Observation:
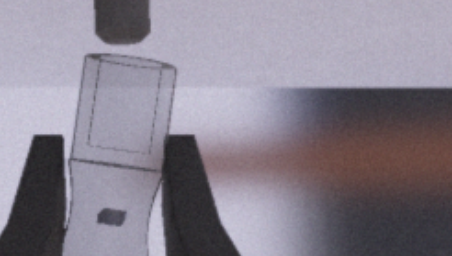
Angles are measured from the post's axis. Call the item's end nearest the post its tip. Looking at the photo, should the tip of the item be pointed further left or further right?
It should be pointed further left.

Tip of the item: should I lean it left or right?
Left.

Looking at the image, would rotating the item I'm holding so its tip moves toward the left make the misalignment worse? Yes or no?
No

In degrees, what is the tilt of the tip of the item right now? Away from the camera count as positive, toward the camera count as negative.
-2°

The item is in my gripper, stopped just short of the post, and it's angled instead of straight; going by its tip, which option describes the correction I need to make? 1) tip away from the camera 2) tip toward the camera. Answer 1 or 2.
1

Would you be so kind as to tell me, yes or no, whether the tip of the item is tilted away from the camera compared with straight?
No

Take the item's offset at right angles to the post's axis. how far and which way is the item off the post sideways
1.6 mm right

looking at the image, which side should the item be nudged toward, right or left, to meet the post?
left

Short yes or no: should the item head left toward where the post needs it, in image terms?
Yes
